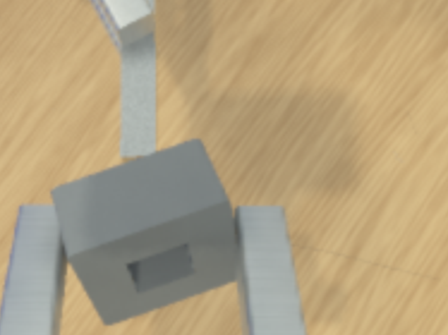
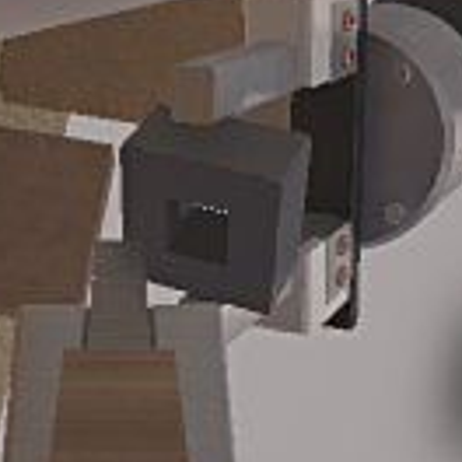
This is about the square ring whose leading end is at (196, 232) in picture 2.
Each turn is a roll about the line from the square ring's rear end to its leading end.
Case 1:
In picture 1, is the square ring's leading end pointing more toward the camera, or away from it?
Away

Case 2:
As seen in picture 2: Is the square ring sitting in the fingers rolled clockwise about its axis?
Yes

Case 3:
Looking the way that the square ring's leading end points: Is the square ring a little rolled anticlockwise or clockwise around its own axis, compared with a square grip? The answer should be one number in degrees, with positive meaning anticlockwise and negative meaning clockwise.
10.4
